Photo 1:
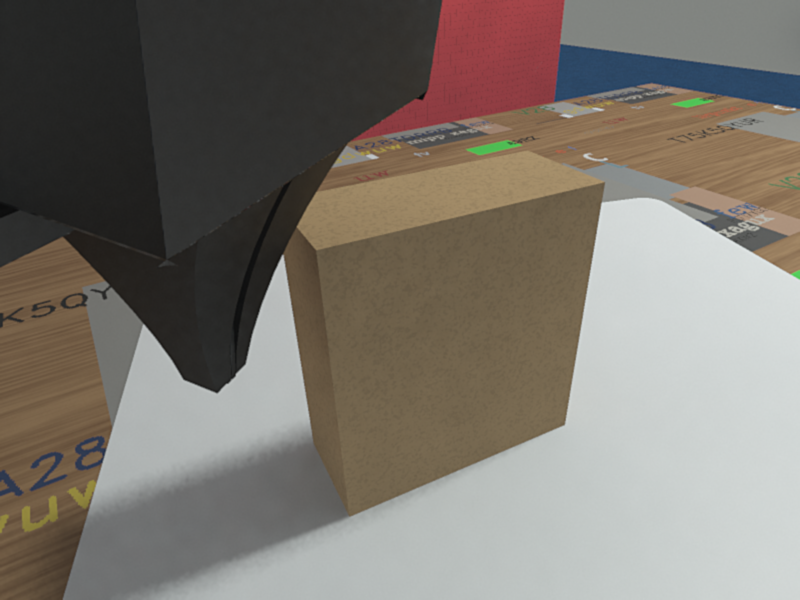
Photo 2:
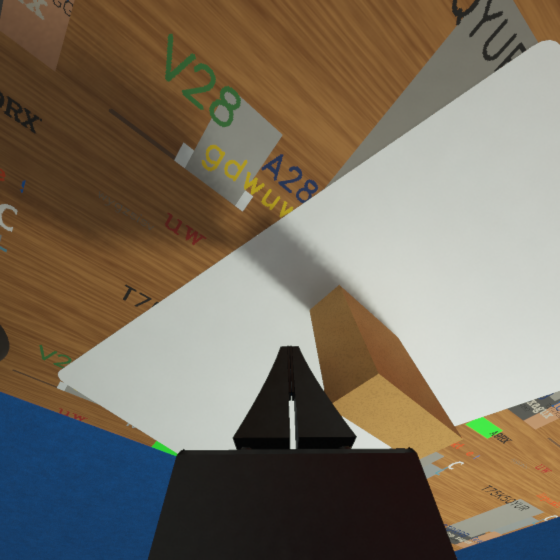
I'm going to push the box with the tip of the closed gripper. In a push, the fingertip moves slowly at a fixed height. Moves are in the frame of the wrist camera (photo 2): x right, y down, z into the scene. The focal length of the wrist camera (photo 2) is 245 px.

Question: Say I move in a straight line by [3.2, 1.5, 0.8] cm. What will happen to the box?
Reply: It slides along with almost no turn.

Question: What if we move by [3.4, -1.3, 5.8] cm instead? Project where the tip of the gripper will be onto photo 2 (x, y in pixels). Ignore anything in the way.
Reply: [328, 312]

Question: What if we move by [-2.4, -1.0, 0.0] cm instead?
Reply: [247, 331]
